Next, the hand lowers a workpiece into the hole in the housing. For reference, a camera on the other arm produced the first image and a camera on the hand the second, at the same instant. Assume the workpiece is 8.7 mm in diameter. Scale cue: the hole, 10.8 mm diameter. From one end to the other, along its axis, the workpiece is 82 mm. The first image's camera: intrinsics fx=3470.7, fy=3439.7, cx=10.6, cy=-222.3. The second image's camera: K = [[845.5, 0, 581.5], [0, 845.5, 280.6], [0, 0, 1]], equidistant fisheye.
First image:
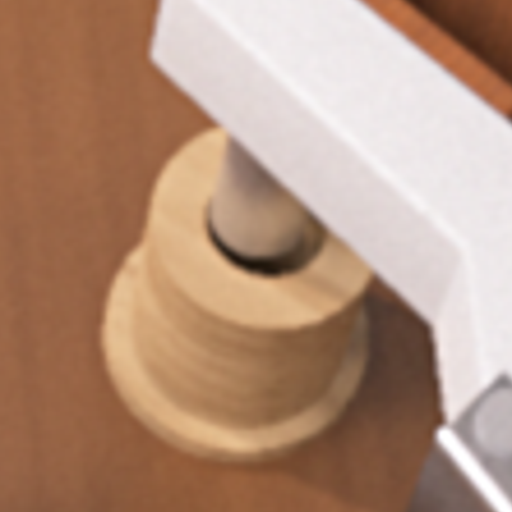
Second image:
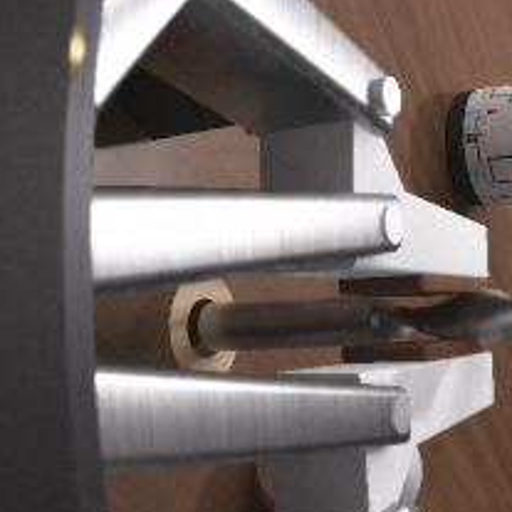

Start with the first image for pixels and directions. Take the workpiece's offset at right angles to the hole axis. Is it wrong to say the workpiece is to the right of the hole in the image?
Yes
